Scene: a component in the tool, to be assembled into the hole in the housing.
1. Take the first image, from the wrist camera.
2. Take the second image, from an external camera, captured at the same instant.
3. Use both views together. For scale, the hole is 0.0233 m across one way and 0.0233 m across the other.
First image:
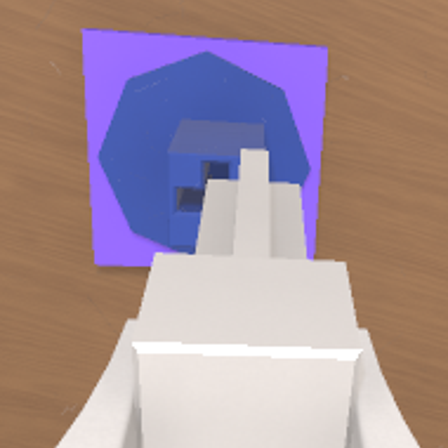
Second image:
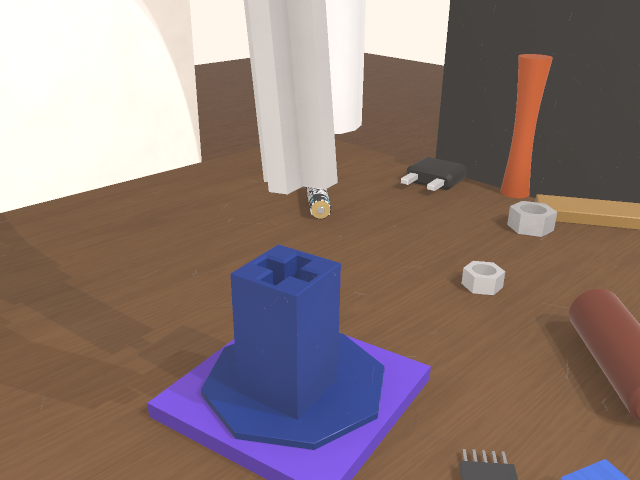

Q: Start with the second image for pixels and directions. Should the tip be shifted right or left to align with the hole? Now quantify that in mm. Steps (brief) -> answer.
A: Tip at [300, 182], hole at [286, 267]
Gap along the axis ≈ 38.9 mm
Pushed straight in, it lands at [300, 291]
Its miss has a component of 13.8 px right
Scale that way ≈ 2.87 px/mm
Offset = 13.8 / 2.87 = 4.8 mm
=> 4.8 mm left

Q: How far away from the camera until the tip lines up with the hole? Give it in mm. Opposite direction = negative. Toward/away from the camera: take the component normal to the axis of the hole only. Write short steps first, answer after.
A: The second image: tip at [300, 182], hole at [286, 267]
The first image: tip at [253, 194], hole at [215, 202]
Let g be the gap along the axis, d the offset away from the second image's camera, and s the offset to the right in the second image
s ≈ 4.8 mm
In the second image it looks 26.4 mm out along the axis: 0.88 g + 0.47 d - 0.01 s = 26.4
In the first image it looks 9.0 mm across the axis (right is positive): -0.73 d - 0.69 s = 9.0
Solving: g = 39.1 mm, d = -16.9 mm
=> 16.9

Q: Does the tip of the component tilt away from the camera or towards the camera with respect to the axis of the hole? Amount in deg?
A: 4° towards

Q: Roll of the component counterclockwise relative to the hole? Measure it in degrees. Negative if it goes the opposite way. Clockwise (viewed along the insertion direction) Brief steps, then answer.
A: Across its tip, its midline runs from [270, 178] to [331, 185]
Matched to the hole, that would run from [270, 178] to [331, 185]
So it's rolled about 0°
=> 0

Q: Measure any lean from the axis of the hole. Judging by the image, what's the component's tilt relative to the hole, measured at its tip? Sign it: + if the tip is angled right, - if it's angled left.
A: 5°

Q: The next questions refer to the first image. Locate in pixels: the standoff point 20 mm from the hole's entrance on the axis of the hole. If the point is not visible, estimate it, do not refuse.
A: [212, 222]

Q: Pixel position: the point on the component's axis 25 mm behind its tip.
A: [252, 234]

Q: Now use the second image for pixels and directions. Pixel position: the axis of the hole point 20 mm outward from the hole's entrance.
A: [285, 216]

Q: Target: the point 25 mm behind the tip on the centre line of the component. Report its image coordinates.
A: [292, 100]

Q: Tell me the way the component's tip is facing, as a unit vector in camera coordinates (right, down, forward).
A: [0.07, 0.93, 0.37]

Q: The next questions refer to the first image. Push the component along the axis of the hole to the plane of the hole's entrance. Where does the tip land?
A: [254, 159]
